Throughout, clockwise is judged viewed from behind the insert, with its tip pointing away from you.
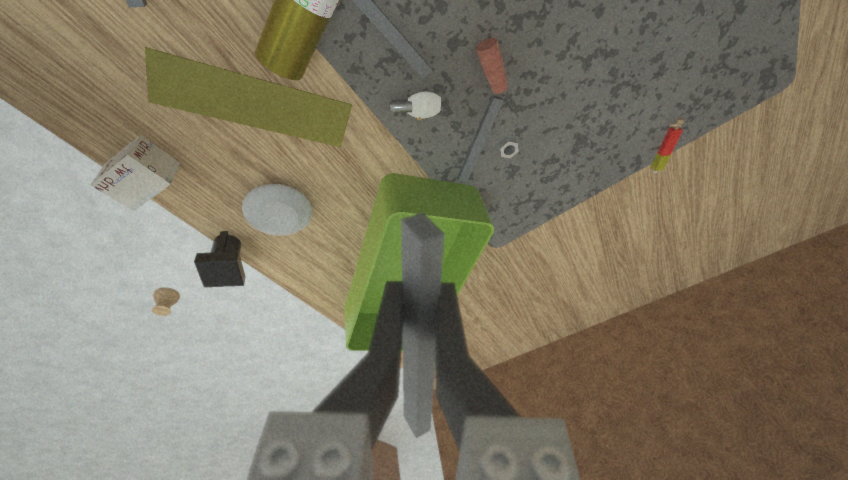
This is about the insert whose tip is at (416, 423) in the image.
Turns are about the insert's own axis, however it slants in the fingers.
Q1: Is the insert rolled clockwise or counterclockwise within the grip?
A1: Counterclockwise
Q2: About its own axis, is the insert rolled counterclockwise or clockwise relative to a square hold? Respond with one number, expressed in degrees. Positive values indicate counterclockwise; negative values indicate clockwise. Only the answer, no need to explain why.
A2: 31
